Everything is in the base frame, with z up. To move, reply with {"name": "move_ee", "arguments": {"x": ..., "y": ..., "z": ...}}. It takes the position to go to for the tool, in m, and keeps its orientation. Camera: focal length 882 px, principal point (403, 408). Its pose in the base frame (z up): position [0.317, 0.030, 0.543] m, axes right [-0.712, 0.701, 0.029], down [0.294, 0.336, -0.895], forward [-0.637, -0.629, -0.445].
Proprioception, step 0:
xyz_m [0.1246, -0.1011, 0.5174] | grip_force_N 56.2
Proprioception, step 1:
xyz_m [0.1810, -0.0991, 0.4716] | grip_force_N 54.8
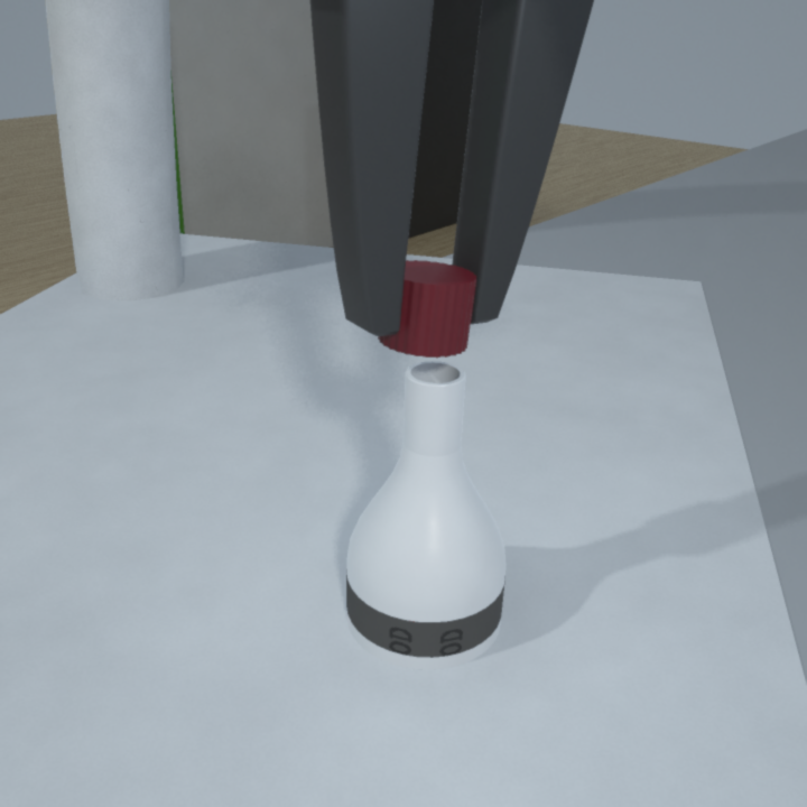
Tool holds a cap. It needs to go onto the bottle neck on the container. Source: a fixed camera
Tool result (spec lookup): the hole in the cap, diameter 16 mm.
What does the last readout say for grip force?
54.8 N

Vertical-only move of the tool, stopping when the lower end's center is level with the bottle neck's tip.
{"name": "move_ee", "arguments": {"x": 0.1810, "y": -0.0991, "z": 0.4627}}
